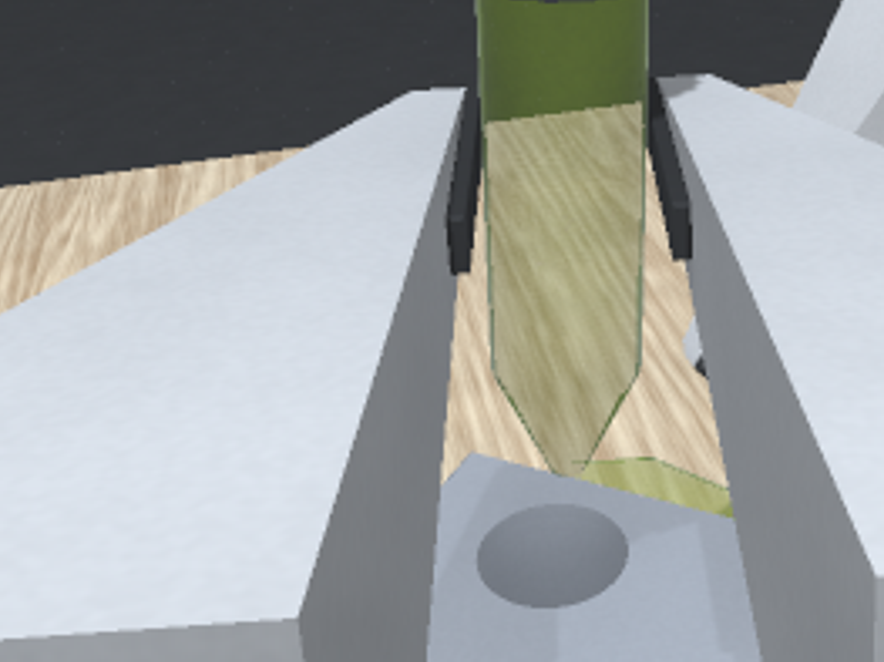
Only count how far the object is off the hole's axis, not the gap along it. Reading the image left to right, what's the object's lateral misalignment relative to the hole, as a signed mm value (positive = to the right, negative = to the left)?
+2.3 mm
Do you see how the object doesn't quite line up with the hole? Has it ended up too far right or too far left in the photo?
It's ended up too far right.
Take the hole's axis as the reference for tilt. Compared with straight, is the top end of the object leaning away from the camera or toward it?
Toward
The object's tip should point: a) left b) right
b
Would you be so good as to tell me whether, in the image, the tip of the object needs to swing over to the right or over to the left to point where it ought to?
It needs to swing 2.1° over to the right.
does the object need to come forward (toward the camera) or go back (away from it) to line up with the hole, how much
forward, 4.7 mm
